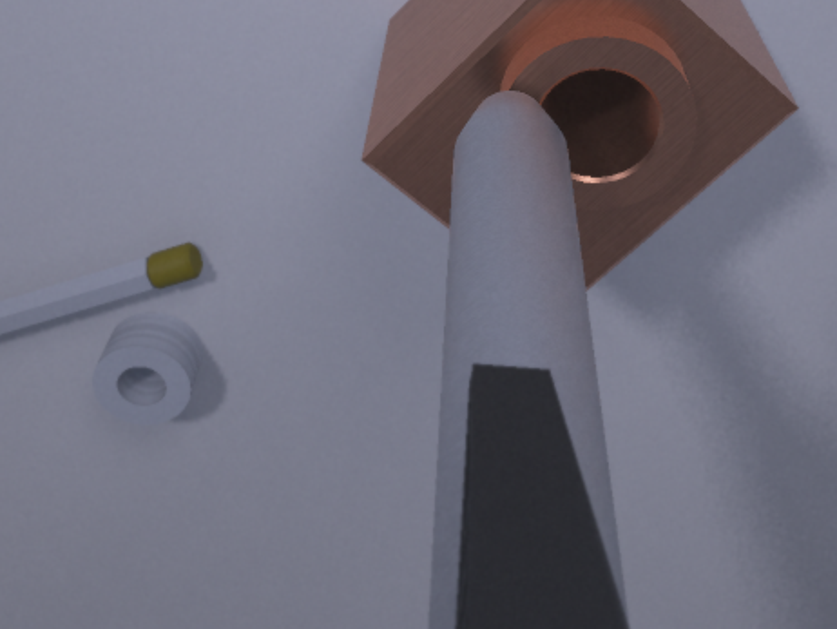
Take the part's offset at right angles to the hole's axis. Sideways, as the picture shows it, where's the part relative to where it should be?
Too far left
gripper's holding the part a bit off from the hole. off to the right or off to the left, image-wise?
to the left
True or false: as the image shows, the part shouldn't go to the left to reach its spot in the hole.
True
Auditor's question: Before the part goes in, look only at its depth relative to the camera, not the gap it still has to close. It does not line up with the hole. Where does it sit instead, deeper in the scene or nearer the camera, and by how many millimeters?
Nearer the camera, 3.4 mm
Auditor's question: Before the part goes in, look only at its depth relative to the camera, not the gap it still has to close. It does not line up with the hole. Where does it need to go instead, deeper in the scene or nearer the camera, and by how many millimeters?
Deeper in the scene, 3.4 mm
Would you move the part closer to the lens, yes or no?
No
